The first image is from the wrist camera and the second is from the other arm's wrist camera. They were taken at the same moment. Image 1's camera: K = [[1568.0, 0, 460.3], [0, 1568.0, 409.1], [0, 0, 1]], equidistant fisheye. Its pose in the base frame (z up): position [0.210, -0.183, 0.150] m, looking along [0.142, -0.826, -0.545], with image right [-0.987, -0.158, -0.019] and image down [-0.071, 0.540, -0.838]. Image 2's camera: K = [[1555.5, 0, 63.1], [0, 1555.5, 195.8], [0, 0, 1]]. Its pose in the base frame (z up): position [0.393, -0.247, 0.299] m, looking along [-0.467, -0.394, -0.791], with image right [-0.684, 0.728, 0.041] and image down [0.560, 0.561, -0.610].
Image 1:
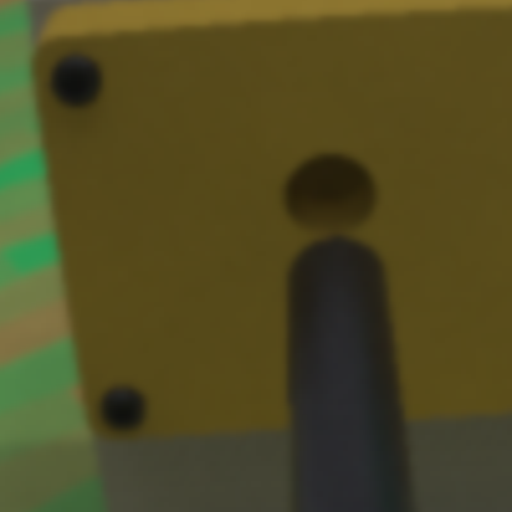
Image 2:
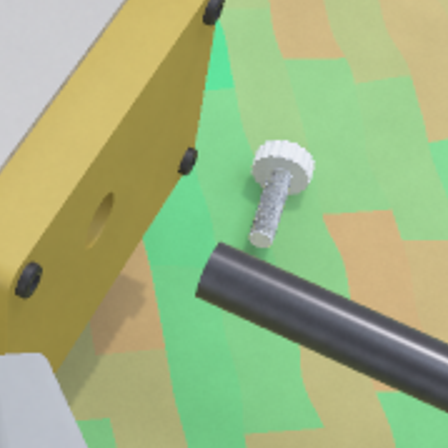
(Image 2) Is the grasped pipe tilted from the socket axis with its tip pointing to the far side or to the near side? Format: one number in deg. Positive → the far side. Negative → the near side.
0
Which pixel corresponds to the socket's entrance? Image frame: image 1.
[330, 196]
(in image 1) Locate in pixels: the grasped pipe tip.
[337, 281]
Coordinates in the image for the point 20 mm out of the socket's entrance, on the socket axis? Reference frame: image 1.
[334, 270]
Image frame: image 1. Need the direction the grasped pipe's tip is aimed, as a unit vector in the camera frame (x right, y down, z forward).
[-0.10, -0.54, 0.84]
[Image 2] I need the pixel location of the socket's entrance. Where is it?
[99, 220]
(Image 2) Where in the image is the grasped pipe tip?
[208, 269]
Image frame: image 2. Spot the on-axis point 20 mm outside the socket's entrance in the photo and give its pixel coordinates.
[196, 264]
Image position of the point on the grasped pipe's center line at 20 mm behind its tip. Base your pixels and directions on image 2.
[309, 315]
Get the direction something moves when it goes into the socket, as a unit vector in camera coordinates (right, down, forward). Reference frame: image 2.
[-0.88, -0.40, 0.26]
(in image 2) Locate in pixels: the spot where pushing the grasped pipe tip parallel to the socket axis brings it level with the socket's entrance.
[100, 219]
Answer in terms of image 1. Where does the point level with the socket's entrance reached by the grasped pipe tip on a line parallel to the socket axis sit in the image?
[331, 196]
